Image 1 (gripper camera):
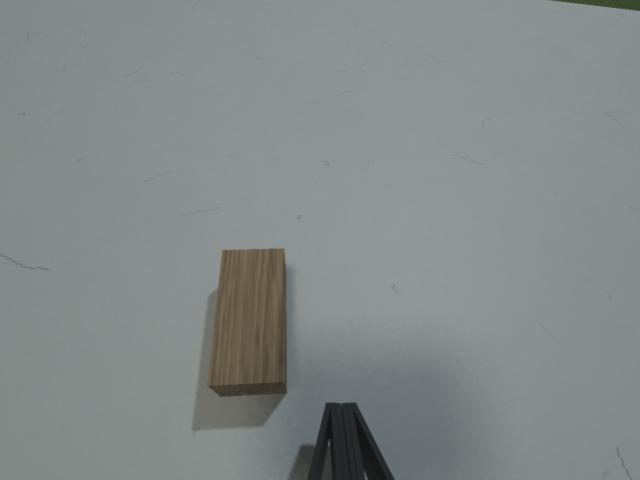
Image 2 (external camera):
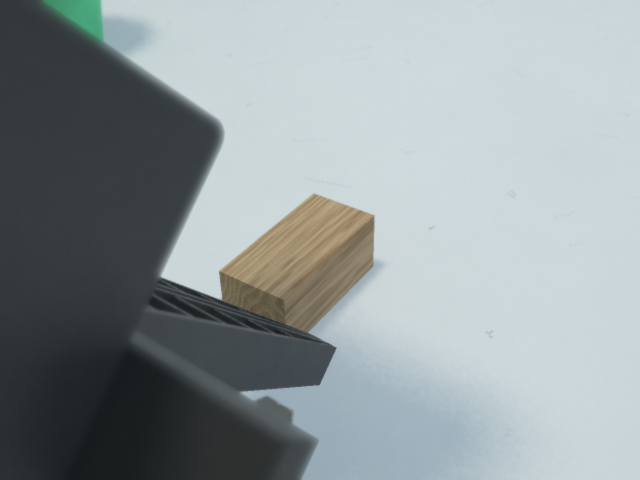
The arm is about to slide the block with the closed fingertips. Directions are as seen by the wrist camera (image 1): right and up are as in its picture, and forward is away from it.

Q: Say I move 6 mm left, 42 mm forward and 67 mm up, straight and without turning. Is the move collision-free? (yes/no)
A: yes

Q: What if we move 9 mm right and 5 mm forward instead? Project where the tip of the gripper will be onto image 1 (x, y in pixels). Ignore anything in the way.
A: (369, 408)

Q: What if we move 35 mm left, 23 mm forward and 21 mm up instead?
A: (239, 326)

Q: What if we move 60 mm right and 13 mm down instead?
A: (545, 461)
